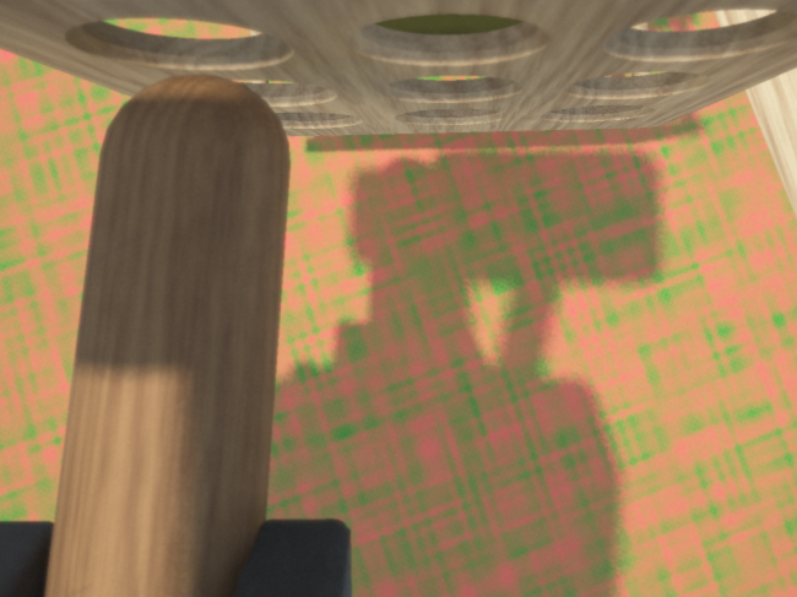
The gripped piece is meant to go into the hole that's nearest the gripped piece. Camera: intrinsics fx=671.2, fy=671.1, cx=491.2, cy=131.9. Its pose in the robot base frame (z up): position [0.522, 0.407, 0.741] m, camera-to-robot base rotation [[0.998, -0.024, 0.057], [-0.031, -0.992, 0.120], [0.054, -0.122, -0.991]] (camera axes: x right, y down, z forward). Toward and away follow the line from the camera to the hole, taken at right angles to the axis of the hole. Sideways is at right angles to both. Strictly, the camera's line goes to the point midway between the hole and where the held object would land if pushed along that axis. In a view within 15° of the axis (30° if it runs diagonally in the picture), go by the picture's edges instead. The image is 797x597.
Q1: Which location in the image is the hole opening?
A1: (186,48)

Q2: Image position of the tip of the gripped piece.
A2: (207,78)

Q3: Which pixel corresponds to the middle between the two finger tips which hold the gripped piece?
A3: (167,590)

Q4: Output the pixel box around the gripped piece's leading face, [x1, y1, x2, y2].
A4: [189, 73, 225, 82]

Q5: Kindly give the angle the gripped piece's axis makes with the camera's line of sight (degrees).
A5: 76°

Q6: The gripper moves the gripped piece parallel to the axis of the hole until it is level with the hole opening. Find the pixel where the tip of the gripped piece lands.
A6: (208,47)

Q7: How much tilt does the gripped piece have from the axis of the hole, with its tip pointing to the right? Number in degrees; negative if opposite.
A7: +4

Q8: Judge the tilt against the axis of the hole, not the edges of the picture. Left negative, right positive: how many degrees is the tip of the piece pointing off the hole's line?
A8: 4°

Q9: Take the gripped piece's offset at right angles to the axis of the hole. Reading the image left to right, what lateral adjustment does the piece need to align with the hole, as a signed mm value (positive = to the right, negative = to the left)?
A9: -2.7 mm

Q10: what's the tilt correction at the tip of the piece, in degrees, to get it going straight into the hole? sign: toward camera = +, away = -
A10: +3°

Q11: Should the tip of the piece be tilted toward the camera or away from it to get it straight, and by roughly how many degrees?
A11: Toward the camera, 3°

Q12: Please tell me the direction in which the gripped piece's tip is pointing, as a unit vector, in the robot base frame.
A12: [0.05, 1.00, -0.07]

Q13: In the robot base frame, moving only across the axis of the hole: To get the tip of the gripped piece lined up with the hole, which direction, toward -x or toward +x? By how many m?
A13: -x, 0.0028 m

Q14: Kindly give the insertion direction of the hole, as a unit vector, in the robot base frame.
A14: [0.00, 1.00, 0.00]
